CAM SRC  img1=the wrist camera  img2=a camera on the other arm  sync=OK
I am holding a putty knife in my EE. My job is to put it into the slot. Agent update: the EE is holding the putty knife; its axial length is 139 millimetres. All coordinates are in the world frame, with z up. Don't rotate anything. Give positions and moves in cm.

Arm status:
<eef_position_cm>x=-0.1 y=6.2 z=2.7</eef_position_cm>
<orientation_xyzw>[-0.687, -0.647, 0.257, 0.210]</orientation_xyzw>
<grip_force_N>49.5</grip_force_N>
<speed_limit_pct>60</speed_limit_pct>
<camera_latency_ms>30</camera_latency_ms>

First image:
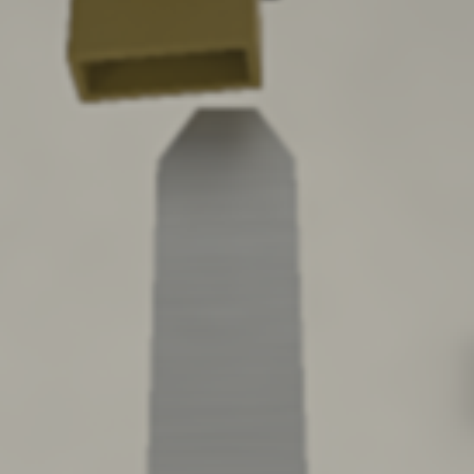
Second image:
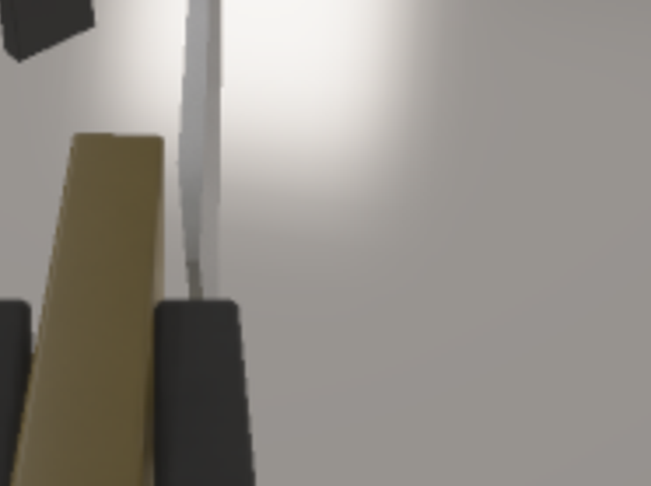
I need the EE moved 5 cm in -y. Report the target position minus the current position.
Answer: x=0.0 y=-5.0 z=0.0

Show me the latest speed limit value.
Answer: 60%
